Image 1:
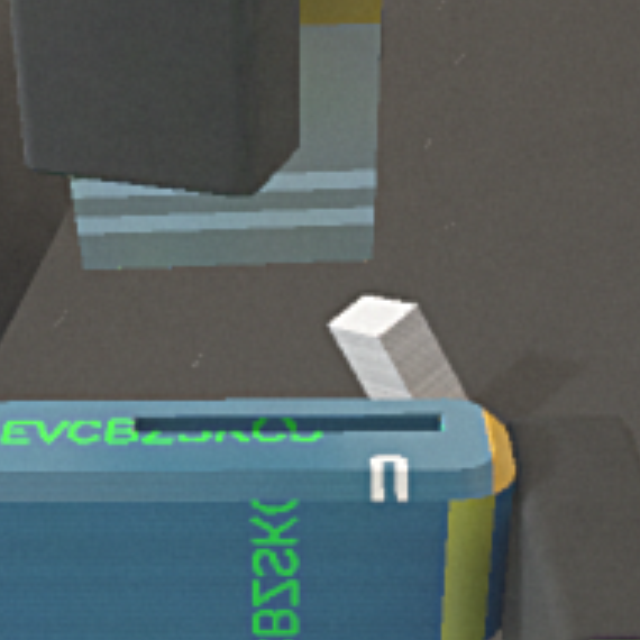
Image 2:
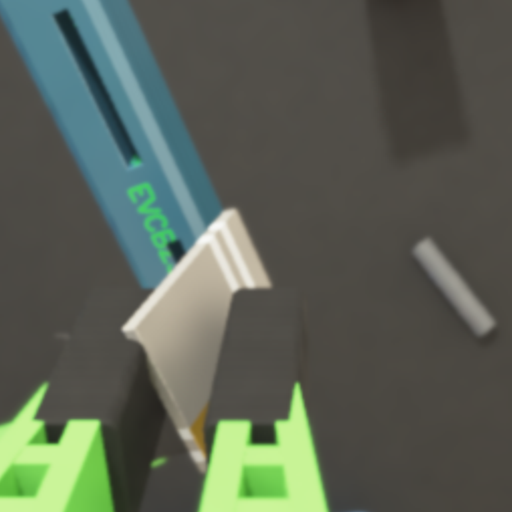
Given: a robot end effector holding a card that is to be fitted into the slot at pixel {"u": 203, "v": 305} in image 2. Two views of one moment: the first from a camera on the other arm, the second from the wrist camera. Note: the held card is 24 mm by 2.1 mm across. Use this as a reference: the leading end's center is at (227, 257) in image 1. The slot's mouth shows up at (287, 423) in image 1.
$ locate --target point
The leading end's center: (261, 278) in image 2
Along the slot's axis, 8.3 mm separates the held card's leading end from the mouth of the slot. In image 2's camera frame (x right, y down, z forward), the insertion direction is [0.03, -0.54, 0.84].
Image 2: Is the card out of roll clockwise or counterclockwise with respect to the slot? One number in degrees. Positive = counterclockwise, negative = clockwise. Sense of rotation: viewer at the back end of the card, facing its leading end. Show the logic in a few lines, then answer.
Across its leading end, its midline runs from (230, 209) to (291, 341)
Matched to the slot, that would run from (231, 209) to (290, 341)
So it's rolled about 1° counterclockwise
Answer: 1

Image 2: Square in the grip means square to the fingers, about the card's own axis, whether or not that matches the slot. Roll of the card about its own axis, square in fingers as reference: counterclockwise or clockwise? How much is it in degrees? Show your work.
Across its leading end, its midline runs from (230, 209) to (291, 341)
Square in the fingers, that would run from (257, 209) to (266, 340)
So it's rolled about 21° counterclockwise
Answer: counterclockwise, 21°

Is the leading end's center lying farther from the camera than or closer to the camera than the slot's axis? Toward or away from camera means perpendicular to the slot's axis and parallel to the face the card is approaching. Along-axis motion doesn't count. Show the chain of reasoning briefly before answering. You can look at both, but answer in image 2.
Image 2: leading end at (261, 278), slot at (203, 305)
Image 1: leading end at (227, 257), slot at (287, 423)
Let g be the gap along the axis, d the offset away from image 2's camera, and s the offset to the right in image 2
s ≈ 8.3 mm
In image 2 it looks -6.3 mm out along the axis: 0.49 g + 0.87 d - 0.04 s = -6.3
In image 1 it looks 13.8 mm out along the axis: 0.87 g - 0.28 d + 0.42 s = 13.8
Solving: g = 8.2 mm, d = -11.5 mm
Answer: closer

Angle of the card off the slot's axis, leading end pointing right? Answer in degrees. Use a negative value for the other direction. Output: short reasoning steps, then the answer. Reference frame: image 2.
Leading end at (261, 278)
30 mm back along its center line: (176, 395)
If it were straight, that would be at (244, 383)
The difference has a component of 64.6 px left
At about 7.66 px/mm, that's 64.6 / 7.66 = 8.4 mm
Its back end leans asin(8.4 / 30) = 16° that way, so its leading end points right
Answer: 16

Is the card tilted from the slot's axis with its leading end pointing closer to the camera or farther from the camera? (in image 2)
closer

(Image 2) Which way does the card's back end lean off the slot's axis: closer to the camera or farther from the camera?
farther

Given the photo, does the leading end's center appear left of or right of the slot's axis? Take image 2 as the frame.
right
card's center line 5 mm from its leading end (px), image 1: (225, 212)
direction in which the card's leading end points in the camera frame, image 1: [0.05, 0.60, 0.80]
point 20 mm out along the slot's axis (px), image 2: (186, 368)
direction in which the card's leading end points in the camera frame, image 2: [0.35, -0.59, 0.73]
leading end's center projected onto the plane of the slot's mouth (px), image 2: (265, 254)
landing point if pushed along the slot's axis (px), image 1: (229, 346)

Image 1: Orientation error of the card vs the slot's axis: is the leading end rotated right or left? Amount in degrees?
right, 1°
